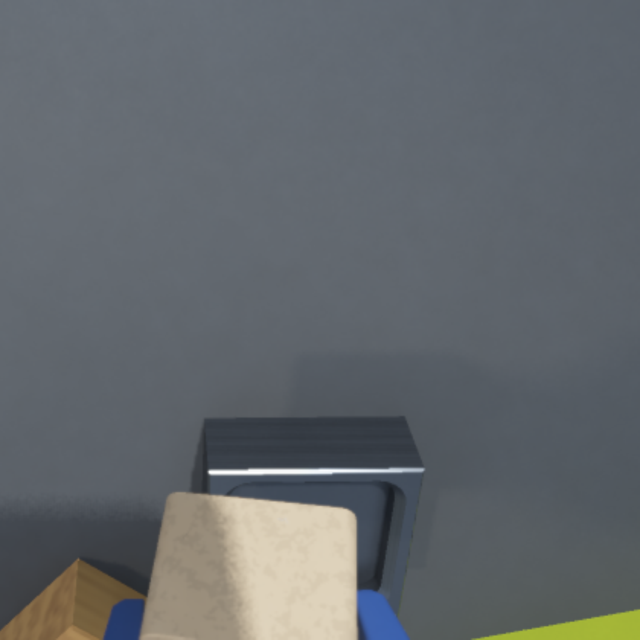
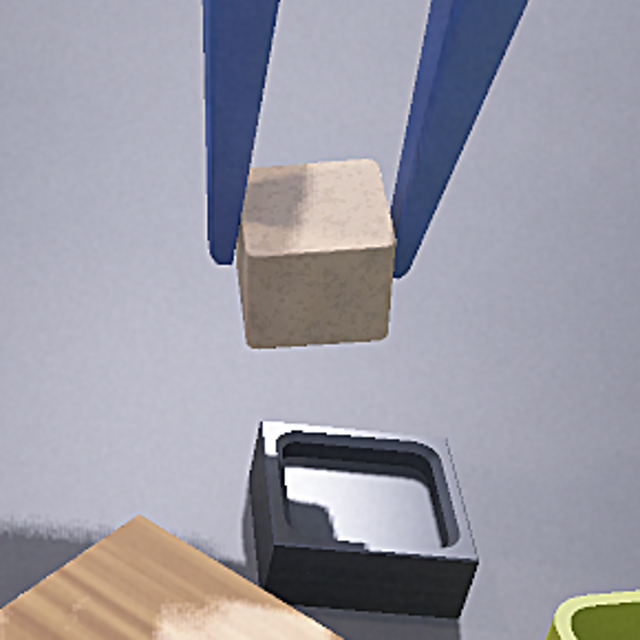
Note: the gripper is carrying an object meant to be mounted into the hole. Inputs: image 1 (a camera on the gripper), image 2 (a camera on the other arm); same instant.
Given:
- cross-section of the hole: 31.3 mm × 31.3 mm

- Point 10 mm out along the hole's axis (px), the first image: x=317, y=592
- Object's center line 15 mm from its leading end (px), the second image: x=312, y=239
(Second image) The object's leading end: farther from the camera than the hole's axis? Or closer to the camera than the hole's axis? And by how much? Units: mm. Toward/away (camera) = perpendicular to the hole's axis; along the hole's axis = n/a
22 mm farther
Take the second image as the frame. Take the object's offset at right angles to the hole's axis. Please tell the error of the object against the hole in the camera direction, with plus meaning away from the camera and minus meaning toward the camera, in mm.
+22 mm
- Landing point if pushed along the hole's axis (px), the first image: x=243, y=444
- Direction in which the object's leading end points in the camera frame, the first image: [0.15, -0.58, 0.80]
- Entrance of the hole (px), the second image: x=365, y=487
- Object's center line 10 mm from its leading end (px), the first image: x=253, y=615
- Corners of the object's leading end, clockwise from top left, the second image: x=235, y=261, x=370, y=251, x=389, y=341, x=246, y=350
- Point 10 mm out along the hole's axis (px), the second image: x=376, y=447
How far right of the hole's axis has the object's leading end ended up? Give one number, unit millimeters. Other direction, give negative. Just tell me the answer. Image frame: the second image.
-20
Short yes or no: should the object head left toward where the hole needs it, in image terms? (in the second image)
No
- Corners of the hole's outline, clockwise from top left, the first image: x=230, y=489, x=399, y=487, x=380, y=605, x=225, y=608
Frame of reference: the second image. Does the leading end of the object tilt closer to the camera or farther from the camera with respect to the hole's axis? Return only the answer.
Farther
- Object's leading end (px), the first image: x=258, y=556
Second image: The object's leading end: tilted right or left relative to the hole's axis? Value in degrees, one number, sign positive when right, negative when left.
7.8
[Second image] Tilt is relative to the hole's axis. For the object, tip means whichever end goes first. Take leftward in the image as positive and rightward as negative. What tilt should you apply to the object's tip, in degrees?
7.8°
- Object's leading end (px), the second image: x=310, y=300
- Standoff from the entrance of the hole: 26 mm
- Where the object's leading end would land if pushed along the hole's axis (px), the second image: x=286, y=404
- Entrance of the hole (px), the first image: x=308, y=550
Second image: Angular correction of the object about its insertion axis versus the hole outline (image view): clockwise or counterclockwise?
clockwise
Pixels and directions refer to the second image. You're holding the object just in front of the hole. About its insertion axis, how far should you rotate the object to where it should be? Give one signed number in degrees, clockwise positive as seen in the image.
+2.0°
